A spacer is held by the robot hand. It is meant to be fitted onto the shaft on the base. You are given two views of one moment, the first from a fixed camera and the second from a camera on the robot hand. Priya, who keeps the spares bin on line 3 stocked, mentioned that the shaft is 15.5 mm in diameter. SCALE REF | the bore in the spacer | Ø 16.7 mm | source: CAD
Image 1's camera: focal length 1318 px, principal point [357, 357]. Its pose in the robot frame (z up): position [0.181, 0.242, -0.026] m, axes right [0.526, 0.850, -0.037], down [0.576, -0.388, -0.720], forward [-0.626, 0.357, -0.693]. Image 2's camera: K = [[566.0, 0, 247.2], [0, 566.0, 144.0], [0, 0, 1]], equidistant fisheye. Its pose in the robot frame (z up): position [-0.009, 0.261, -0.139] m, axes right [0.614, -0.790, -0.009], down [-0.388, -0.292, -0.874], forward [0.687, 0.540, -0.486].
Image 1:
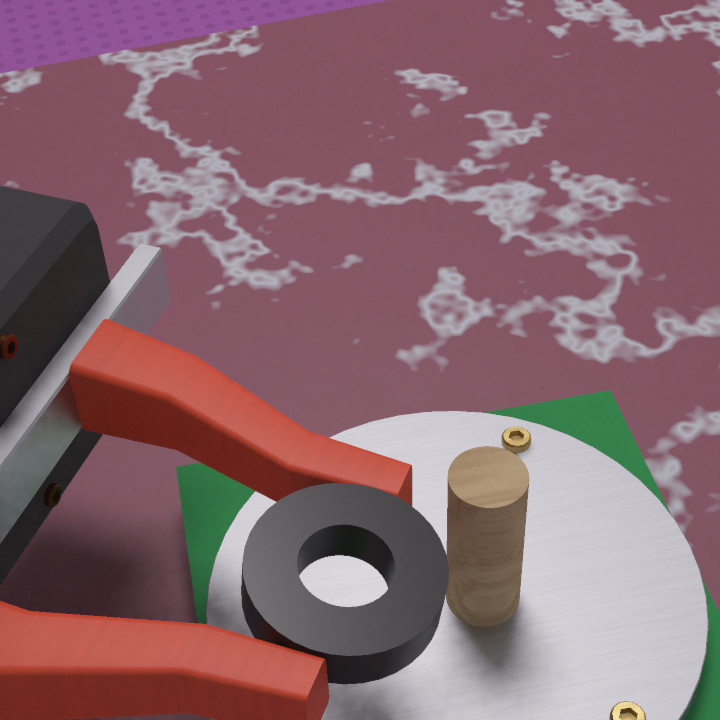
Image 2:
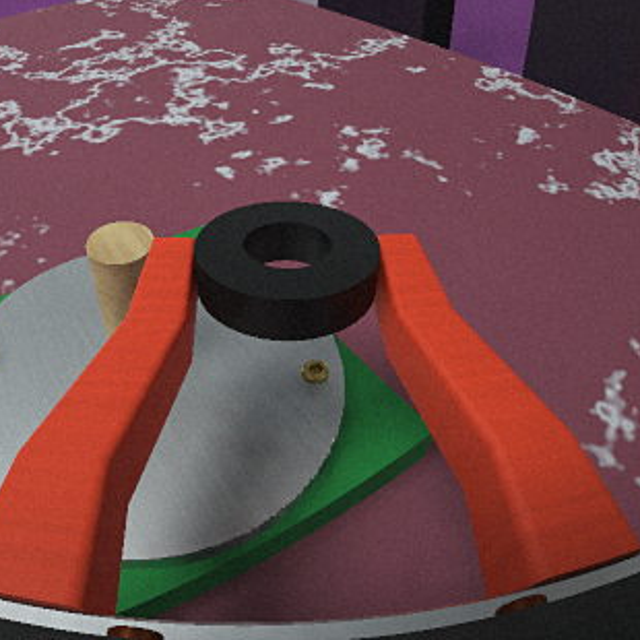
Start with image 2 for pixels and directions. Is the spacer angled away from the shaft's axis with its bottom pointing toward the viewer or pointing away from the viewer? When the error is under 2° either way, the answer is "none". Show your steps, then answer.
Bottom at [286, 283]
10 mm back along its center line: [287, 240]
If it were straight, that would be at [288, 244]
The difference has a component of 4.6 px away from the viewer
At about 3.47 px/mm, that's 4.6 / 3.47 = 1.3 mm
Its back end leans asin(1.3 / 10) = 7° that way, so its bottom points toward the viewer
Final answer: toward

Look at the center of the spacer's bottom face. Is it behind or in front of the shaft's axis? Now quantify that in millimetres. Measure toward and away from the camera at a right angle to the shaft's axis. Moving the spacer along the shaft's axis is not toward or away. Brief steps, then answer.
Image 2: bottom at [286, 283], shaft at [119, 242]
Image 1: bottom at [341, 595], shaft at [488, 476]
Let g be the gap along the axis, d the offset away from image 2's camera, and s the offset to the right in image 2
s ≈ 34.0 mm
In image 2 it looks -13.9 mm out along the axis: 0.79 g + 0.6 d - 0.1 s = -13.9
In image 1 it looks -24.4 mm across the axis (right is positive): 0.99 d - 0.12 s = -24.4
Solving: g = 2.3 mm, d = -20.5 mm
Final answer: 20.5 mm in front

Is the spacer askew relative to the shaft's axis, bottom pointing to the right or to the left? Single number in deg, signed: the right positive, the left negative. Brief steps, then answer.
Bottom at [286, 283]
10 mm back along its center line: [287, 240]
If it were straight, that would be at [288, 244]
The difference has a component of 0.6 px to the right
At about 5.31 px/mm, that's 0.6 / 5.31 = 0.1 mm
Its back end leans asin(0.1 / 10) = 1° that way, so its bottom points to the left
Final answer: -1
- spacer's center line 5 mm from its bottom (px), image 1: [344, 578]
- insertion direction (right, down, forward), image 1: [0.04, 0.72, 0.69]
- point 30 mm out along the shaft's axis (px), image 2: [100, 122]
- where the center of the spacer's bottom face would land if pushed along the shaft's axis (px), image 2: [286, 292]
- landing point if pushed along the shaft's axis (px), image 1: [342, 603]

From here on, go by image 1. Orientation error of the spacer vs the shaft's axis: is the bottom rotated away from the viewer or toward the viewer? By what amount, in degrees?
2° away

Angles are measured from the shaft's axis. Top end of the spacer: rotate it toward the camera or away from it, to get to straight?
Away
